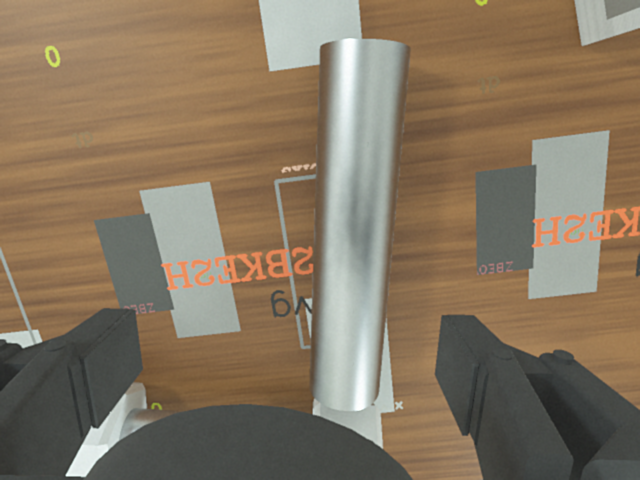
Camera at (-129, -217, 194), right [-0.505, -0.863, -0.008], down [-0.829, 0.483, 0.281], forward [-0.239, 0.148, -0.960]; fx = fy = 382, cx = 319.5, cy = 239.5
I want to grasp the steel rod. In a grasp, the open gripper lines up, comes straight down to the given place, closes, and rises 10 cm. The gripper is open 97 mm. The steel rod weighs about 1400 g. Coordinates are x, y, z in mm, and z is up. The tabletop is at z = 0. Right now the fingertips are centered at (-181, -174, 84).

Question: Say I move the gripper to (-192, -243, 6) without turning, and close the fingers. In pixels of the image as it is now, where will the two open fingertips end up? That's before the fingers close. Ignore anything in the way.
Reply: (333, 212) and (526, 216)

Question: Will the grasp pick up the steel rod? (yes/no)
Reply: no

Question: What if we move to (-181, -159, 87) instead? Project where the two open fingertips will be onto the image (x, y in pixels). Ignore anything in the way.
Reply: (100, 363) and (398, 369)

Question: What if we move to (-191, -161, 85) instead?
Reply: (125, 379) and (415, 385)

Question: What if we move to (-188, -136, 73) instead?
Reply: (85, 380) and (345, 385)

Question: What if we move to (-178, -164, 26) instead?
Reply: (175, 278) and (379, 282)
